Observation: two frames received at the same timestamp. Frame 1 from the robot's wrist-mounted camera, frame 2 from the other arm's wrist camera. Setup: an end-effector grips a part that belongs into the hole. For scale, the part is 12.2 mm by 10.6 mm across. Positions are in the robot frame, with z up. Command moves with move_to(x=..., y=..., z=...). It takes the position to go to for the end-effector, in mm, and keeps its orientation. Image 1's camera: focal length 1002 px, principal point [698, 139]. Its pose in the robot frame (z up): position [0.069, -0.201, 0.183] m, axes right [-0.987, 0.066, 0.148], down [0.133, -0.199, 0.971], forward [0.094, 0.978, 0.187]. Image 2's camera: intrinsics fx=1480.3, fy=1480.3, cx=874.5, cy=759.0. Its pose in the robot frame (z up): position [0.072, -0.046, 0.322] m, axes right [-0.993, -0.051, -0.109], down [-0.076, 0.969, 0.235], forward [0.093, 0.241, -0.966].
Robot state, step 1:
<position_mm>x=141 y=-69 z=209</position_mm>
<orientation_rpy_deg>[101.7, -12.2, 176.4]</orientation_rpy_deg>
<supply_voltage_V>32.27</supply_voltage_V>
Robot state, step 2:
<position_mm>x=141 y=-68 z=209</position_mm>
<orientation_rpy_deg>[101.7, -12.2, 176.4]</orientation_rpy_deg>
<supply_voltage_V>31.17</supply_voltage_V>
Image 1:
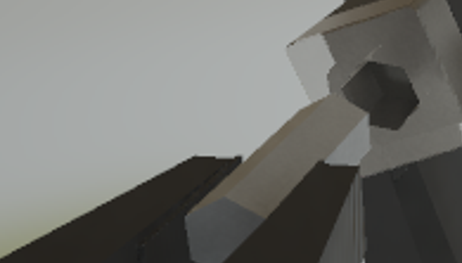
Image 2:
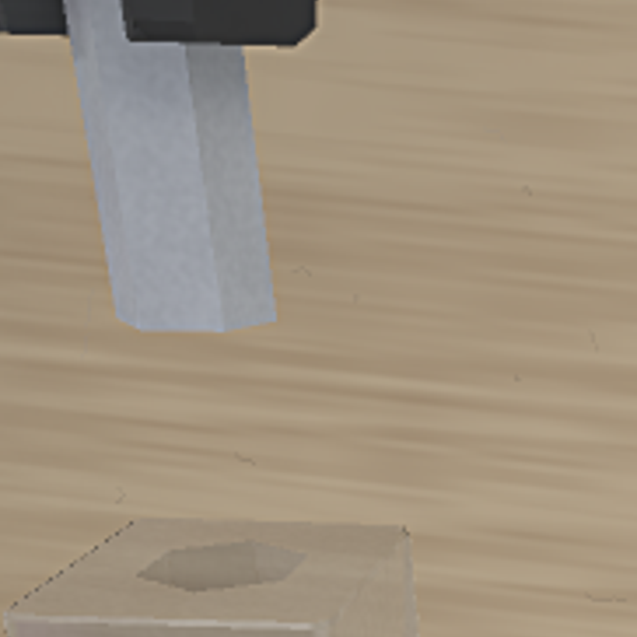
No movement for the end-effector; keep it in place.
move_to(x=141, y=-68, z=209)
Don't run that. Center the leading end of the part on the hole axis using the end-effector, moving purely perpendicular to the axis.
move_to(x=141, y=-68, z=211)
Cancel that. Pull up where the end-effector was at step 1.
x=141 y=-69 z=209
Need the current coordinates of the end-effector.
x=141 y=-68 z=209
